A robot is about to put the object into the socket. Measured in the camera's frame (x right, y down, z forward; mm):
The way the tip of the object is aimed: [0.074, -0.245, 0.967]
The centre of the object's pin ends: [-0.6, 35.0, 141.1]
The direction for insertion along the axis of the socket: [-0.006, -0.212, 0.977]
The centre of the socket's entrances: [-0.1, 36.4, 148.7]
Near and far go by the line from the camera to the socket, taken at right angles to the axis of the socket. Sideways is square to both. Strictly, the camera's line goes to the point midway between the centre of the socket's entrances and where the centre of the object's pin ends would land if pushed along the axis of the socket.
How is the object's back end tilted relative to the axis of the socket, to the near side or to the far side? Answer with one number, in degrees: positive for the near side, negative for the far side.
-2

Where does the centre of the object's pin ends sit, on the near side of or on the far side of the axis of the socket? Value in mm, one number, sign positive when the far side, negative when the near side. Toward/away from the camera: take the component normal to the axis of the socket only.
-2.9

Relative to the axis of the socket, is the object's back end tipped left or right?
Left
